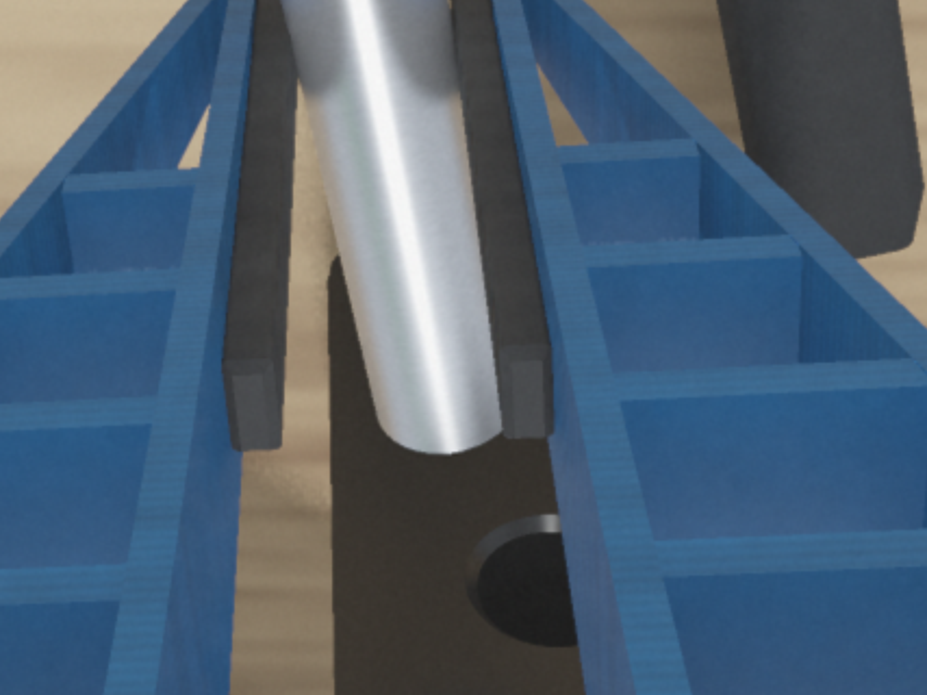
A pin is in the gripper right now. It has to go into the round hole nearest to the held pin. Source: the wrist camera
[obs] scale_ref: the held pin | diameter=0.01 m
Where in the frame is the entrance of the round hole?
(552, 578)

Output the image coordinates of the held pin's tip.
(447, 399)

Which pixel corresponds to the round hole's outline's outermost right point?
(629, 577)

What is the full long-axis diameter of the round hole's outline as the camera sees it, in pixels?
154

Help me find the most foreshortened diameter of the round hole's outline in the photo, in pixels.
114

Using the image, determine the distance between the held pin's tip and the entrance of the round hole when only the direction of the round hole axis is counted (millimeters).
17.1

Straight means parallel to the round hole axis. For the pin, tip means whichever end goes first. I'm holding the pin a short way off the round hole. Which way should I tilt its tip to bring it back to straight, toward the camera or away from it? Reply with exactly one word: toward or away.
toward

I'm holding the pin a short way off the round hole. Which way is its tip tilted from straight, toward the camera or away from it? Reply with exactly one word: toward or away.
away

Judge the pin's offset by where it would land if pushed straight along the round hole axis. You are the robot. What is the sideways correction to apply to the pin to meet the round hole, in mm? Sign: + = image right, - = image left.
+6.8 mm

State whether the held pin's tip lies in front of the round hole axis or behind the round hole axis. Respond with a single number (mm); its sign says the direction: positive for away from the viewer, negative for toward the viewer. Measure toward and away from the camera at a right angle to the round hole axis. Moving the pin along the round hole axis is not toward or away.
-0.8

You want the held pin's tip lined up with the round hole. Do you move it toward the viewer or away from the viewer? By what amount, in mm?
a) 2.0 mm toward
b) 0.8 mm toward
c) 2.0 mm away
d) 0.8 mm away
d
